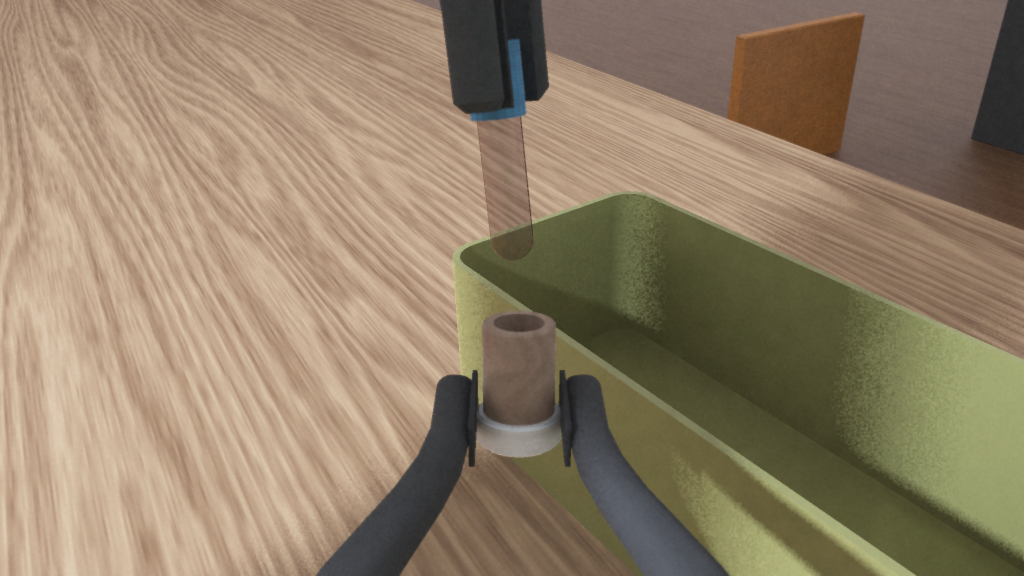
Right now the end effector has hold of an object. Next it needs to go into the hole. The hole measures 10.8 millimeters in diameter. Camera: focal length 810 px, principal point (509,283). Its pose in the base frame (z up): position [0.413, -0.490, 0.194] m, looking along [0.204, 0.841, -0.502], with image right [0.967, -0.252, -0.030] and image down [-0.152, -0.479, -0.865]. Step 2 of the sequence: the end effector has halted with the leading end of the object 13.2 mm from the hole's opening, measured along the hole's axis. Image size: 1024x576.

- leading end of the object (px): (514,259)
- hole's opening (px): (519,322)
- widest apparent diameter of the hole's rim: 52 px
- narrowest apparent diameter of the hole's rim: 18 px
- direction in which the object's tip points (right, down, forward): [0.11, 0.95, 0.29]
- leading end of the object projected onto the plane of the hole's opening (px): (514,320)
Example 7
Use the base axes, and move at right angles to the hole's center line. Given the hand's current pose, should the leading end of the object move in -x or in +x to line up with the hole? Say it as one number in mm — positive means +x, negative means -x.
1
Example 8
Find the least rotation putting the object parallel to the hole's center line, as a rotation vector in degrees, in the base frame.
[2, 6, -1]
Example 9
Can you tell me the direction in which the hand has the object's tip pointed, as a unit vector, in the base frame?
[0.02, -0.24, -0.97]
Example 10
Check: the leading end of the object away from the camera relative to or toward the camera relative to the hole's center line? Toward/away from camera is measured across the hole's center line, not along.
away
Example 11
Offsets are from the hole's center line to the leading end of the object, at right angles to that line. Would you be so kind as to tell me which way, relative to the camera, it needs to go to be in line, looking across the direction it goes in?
Toward the camera
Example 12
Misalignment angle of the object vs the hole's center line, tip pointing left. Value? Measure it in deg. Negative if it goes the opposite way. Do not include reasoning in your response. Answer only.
-6
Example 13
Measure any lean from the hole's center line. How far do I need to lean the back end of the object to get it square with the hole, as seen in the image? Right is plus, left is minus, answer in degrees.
6°
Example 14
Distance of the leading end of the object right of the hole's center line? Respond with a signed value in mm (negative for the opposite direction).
-1
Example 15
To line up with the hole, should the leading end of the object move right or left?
right
